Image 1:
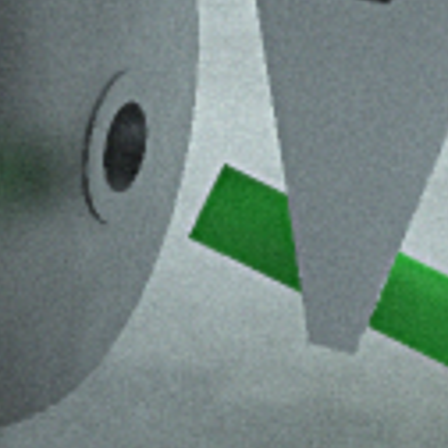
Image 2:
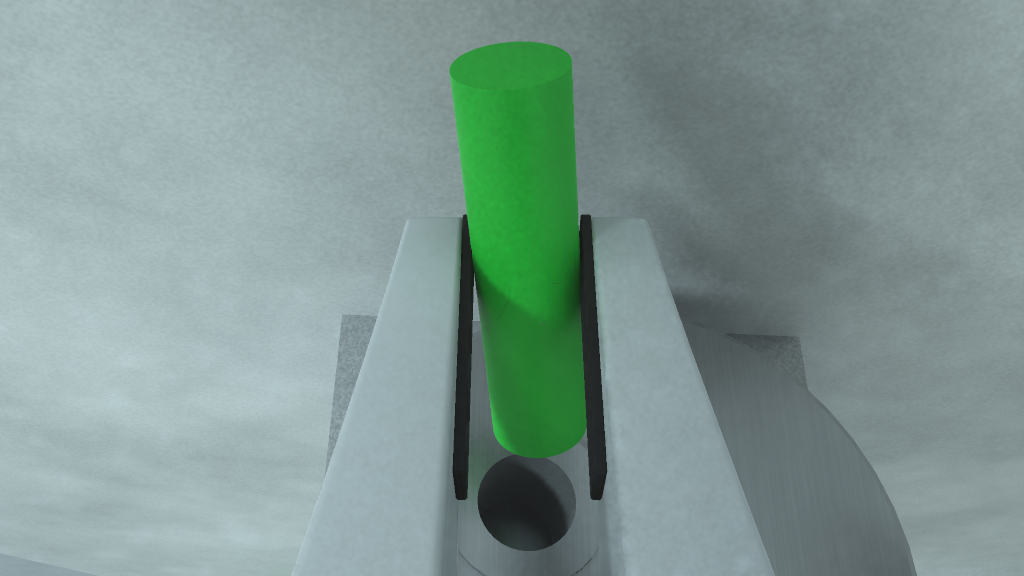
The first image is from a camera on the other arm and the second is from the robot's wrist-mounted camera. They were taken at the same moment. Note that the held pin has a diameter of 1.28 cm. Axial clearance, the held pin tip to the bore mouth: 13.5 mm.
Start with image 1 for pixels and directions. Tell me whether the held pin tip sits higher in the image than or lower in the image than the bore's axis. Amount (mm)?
Lower, 6 mm
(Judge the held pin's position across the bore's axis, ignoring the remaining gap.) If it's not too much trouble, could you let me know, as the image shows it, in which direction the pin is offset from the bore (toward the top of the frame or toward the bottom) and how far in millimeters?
Toward the bottom of the frame, 6 mm
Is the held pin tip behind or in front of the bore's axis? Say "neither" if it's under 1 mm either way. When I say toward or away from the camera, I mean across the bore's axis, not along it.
Behind
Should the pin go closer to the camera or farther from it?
Closer
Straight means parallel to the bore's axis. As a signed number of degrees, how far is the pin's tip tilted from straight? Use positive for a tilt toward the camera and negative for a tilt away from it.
+22°
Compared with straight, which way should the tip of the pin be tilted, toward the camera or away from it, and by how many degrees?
Away from the camera, 22°
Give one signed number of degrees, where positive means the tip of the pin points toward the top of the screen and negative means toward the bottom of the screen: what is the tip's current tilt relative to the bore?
16
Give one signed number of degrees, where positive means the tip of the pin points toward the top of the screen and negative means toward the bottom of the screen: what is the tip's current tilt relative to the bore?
16
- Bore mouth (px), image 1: (125, 147)
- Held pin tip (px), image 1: (206, 200)
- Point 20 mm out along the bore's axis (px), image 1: (244, 168)
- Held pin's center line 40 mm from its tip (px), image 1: (436, 315)
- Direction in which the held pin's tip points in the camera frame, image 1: [-0.89, -0.44, -0.12]
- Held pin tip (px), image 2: (539, 423)
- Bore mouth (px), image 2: (527, 500)
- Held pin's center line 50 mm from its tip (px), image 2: (511, 77)
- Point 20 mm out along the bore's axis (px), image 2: (544, 455)
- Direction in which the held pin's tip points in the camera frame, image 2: [0.08, 0.81, 0.58]
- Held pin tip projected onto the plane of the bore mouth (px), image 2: (528, 456)
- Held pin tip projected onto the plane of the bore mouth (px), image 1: (127, 186)
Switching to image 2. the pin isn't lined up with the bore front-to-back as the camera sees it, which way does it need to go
forward, toward the camera
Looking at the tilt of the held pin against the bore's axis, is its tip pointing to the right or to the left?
Right
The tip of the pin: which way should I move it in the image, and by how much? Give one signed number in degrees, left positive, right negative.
17°
